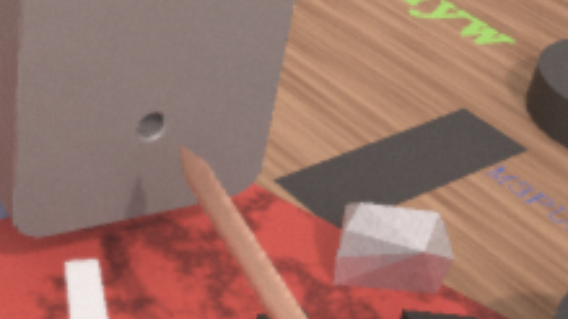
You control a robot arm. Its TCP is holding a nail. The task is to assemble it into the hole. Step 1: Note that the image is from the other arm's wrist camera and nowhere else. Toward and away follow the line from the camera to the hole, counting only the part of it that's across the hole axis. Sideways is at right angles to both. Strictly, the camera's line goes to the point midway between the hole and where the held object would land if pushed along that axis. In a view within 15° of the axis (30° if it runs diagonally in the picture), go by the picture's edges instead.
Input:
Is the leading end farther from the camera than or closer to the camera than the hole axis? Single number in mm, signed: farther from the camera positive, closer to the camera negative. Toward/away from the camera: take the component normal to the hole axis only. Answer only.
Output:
-11.5

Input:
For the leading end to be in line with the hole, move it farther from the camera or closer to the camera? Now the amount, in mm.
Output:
11.5 mm farther

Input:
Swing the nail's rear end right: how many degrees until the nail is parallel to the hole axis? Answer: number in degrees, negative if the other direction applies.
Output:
4

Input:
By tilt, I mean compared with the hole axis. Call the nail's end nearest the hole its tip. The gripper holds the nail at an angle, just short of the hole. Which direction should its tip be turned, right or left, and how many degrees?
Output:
Left, 4 degrees

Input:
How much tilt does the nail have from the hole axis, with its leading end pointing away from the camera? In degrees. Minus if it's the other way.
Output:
4

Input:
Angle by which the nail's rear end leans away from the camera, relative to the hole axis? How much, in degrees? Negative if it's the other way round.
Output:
-4
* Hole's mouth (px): (152, 127)
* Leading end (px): (180, 147)
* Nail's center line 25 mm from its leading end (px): (226, 219)
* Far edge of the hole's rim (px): (158, 135)
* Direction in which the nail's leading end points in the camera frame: [-0.28, -0.57, 0.77]
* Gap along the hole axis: 22.2 mm
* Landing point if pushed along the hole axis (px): (137, 91)
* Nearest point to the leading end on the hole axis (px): (195, 182)
